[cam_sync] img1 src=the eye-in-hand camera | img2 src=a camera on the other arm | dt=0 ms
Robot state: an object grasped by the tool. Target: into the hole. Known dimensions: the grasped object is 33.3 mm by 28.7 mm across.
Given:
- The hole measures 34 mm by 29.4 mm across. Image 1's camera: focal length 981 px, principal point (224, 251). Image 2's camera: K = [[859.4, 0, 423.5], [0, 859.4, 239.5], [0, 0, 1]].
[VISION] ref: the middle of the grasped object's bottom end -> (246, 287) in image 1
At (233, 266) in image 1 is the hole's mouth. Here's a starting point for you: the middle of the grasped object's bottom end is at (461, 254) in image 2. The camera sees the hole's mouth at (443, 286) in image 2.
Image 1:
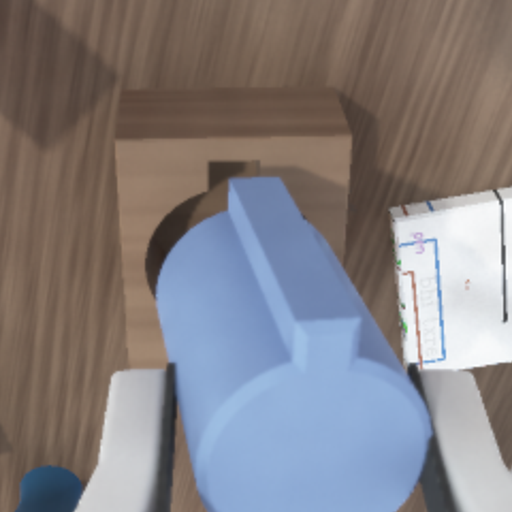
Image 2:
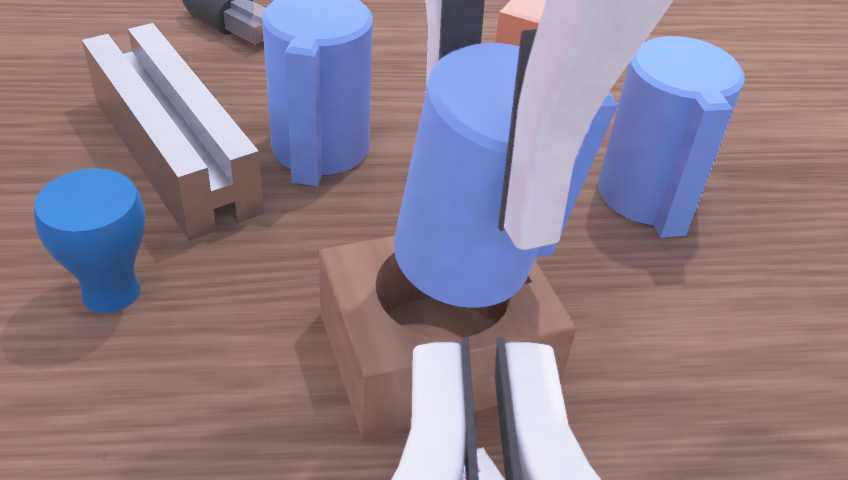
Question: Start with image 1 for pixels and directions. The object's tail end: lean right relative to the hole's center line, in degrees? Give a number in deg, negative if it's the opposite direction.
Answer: +8

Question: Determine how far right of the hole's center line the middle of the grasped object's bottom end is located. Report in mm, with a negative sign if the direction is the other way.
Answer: +1.8

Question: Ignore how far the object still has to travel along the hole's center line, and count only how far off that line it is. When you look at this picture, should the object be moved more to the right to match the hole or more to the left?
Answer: left

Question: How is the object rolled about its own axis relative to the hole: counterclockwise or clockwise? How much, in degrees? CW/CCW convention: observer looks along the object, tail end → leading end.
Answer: Clockwise, 3 deg

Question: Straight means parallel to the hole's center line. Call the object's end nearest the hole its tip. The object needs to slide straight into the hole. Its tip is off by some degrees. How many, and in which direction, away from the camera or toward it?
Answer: 3 degrees, away from the camera.

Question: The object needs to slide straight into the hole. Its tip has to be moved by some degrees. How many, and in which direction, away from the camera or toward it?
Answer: 3 degrees, toward the camera.

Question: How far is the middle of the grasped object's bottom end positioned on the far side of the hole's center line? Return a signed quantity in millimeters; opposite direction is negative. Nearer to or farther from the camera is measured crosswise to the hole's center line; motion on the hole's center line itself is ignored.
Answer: -2.3

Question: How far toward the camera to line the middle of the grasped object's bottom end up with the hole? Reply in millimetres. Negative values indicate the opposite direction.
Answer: -2.3
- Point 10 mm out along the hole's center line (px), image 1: (236, 298)
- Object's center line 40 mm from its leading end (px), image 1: (310, 445)
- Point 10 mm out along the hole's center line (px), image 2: (447, 253)
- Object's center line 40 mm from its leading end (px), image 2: (507, 108)
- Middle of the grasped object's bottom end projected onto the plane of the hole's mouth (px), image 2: (456, 289)
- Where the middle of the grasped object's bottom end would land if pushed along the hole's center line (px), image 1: (243, 253)
